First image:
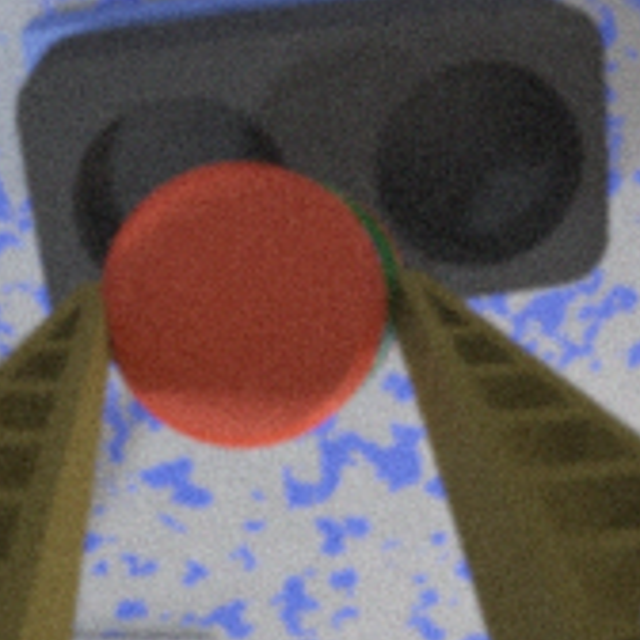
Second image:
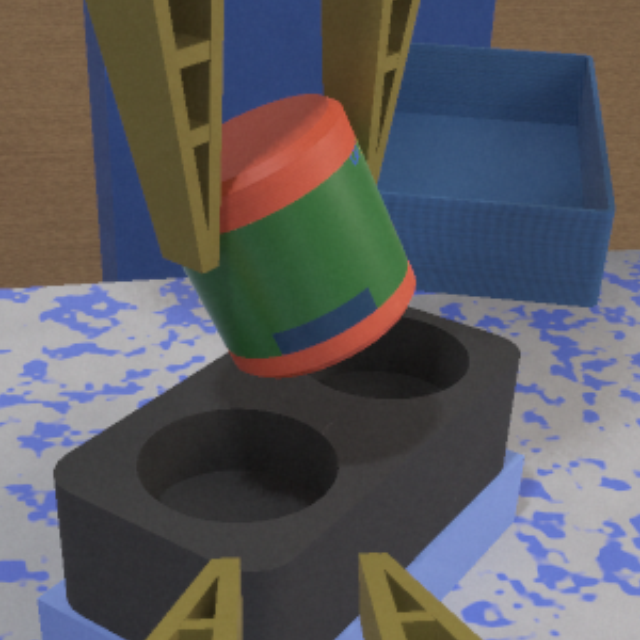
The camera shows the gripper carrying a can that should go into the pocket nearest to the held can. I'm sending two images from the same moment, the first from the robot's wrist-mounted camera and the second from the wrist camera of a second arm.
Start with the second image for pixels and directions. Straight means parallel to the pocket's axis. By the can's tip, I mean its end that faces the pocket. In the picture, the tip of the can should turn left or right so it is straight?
left

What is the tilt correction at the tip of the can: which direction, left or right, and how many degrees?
Left, 26°

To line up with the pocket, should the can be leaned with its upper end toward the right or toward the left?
Its upper end should be leaned toward the right.

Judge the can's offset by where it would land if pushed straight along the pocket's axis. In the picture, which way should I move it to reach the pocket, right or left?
left

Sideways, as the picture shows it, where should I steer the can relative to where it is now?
Further left

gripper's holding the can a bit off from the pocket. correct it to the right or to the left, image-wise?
to the left

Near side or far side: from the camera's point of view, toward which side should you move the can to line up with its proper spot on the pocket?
Near side

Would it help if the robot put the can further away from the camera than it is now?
No

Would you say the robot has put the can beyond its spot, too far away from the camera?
Yes
